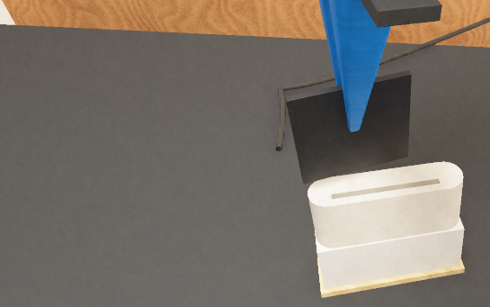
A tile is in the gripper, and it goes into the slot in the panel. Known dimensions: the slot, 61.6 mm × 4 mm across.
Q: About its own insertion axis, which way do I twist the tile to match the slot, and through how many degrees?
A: Clockwise, through 9 degrees.
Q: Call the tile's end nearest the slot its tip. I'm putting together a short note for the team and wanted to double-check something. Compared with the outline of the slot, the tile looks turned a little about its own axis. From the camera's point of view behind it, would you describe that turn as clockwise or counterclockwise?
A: Counterclockwise
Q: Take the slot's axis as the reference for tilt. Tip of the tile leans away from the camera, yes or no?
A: Yes
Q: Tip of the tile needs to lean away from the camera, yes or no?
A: No
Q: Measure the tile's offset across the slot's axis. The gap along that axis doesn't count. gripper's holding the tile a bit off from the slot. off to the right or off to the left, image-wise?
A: to the left
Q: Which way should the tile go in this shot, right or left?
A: It should go right.
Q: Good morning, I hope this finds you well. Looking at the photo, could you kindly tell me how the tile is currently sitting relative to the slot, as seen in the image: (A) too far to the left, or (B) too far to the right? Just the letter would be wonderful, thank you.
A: A
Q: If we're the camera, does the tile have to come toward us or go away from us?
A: toward us
